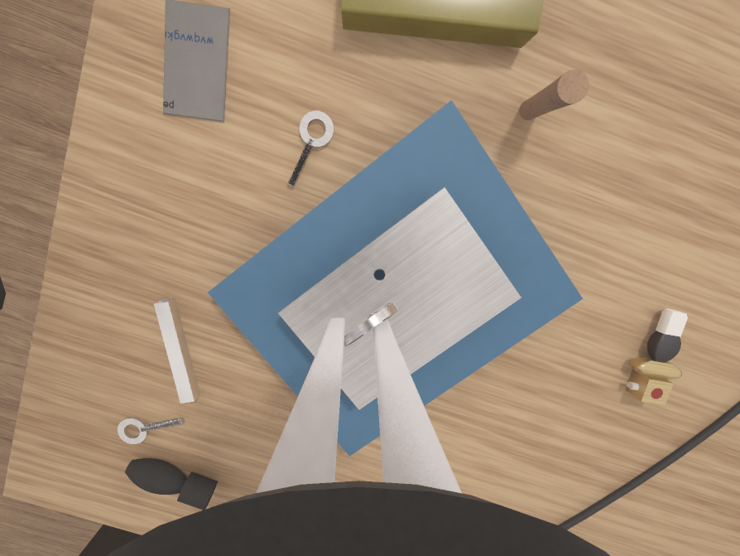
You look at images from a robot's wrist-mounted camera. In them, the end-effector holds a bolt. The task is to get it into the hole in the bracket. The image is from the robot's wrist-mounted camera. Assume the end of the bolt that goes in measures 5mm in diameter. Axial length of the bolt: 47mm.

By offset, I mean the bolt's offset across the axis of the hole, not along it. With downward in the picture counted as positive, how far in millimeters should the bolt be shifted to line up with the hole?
-3.4 mm

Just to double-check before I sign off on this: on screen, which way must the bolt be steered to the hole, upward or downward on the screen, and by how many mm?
Upward, 3.4 mm

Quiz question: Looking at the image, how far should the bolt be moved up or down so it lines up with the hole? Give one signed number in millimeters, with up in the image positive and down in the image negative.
+3.4 mm

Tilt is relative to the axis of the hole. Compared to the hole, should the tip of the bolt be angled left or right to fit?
Left.

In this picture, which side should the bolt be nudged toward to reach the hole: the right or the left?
It should be nudged toward the left.

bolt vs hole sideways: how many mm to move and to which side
1.9 mm, left

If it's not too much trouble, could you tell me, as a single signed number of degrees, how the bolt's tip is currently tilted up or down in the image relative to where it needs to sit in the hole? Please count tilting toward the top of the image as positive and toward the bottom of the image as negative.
-8°

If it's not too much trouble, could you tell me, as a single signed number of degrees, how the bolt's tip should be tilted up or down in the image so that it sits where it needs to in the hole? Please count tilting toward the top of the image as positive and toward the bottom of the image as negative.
+8°

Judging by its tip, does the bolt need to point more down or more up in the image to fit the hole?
up
